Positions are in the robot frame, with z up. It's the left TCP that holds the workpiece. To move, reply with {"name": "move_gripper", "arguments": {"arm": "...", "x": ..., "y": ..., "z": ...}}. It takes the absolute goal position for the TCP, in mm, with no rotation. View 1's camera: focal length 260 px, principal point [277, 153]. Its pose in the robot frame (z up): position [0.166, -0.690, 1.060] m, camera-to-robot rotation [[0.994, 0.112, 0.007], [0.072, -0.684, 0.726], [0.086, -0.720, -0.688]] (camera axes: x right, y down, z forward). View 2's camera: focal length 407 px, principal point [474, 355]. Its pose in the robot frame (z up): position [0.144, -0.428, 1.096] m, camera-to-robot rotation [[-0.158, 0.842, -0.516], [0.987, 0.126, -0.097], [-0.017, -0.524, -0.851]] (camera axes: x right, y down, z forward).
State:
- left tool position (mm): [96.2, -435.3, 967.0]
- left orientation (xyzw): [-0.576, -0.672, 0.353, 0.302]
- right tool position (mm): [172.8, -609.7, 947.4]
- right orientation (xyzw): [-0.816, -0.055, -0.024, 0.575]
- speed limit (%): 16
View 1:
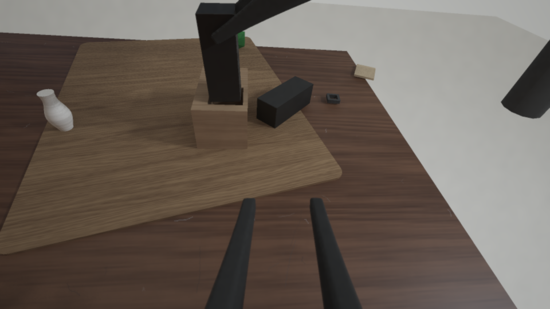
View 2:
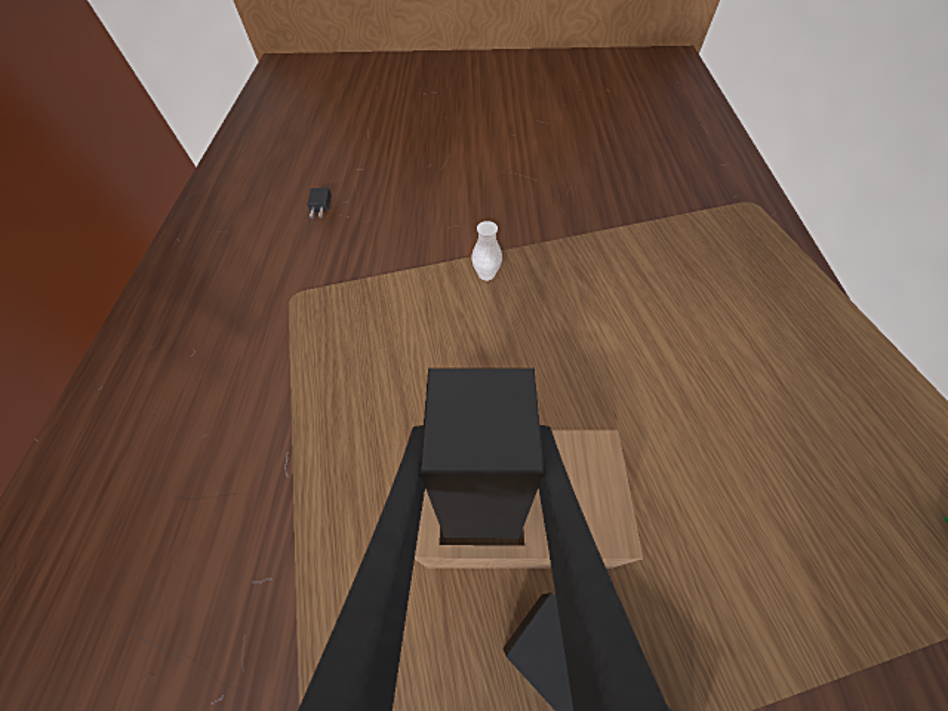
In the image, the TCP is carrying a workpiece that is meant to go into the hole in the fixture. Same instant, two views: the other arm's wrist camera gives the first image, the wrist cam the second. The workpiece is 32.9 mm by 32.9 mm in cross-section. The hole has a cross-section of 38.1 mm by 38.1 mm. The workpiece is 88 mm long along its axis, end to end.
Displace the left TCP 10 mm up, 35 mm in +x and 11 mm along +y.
{"name": "move_gripper", "arguments": {"arm": "left", "x": 131.2, "y": -424.3, "z": 977.0}}
